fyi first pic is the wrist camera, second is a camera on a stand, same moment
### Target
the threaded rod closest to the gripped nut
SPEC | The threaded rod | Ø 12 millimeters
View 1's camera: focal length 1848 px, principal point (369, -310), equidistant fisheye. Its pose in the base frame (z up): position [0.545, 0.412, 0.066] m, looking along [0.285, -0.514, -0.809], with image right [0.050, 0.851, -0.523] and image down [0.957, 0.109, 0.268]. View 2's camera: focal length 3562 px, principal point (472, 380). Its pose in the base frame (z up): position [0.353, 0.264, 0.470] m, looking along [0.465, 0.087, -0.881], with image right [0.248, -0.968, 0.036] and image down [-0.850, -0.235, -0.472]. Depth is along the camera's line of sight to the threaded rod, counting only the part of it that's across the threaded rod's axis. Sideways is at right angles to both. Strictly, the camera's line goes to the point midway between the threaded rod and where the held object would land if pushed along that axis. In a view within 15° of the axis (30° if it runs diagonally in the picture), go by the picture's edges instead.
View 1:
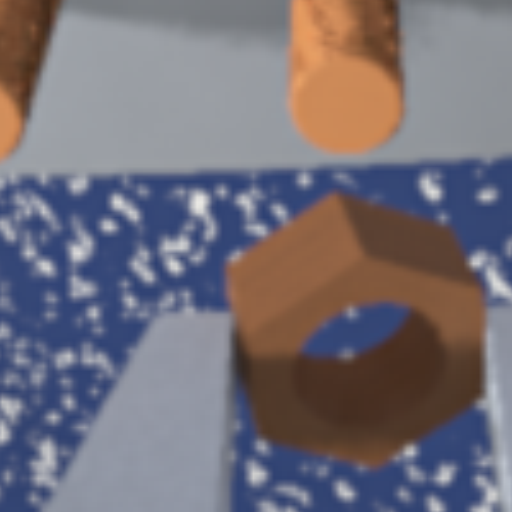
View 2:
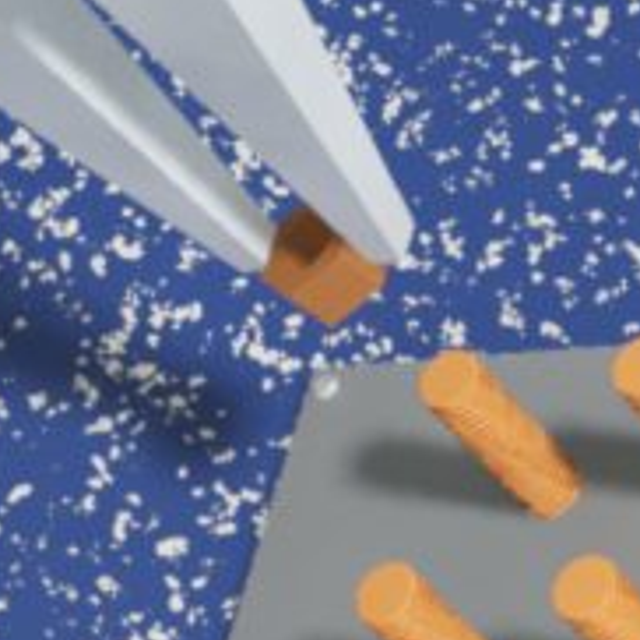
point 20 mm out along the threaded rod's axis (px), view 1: (349, 214)
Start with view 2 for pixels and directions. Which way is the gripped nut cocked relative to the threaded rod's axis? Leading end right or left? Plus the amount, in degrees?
right, 8°
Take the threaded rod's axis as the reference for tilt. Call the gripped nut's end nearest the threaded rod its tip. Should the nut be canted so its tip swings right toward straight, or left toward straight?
Left
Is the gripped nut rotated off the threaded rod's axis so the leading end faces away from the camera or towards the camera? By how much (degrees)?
towards, 10°
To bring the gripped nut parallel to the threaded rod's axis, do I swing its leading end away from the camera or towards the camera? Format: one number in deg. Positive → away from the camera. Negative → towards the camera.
10
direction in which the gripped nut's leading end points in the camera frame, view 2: [0.66, 0.51, 0.55]
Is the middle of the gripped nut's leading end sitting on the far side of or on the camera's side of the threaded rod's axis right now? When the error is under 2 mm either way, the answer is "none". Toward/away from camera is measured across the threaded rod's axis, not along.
none
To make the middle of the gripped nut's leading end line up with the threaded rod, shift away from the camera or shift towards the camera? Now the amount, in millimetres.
away, 0.6 mm
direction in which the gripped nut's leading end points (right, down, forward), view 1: [-0.24, -0.28, 0.93]
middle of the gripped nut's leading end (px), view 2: (350, 271)
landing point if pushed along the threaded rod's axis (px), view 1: (340, 107)
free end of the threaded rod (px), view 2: (447, 377)
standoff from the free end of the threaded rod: 33.2 mm
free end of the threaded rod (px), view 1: (347, 107)
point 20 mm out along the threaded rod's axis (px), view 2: (387, 314)
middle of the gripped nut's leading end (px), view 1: (342, 297)
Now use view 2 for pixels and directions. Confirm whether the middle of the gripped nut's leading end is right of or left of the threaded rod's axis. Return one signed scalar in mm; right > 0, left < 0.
0.4
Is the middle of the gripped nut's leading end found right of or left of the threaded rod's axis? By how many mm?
right, 0.4 mm
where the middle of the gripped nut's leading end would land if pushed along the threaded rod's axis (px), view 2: (450, 377)
